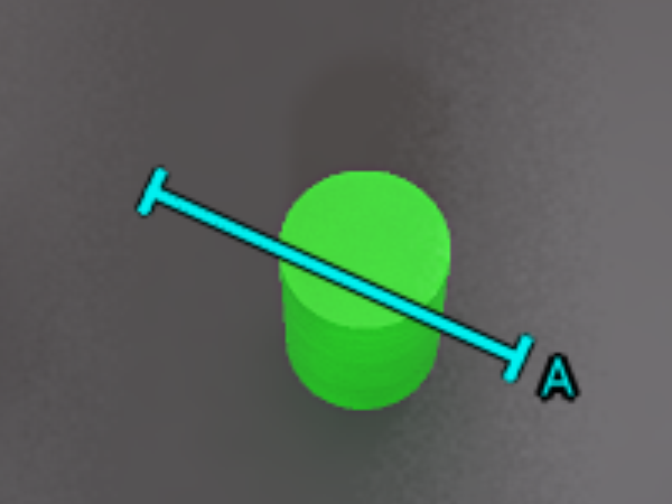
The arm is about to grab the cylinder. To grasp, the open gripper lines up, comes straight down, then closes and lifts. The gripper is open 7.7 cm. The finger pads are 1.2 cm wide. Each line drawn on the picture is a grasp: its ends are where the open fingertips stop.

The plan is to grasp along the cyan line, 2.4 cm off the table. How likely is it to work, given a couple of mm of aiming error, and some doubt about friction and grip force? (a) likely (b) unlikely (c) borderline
a
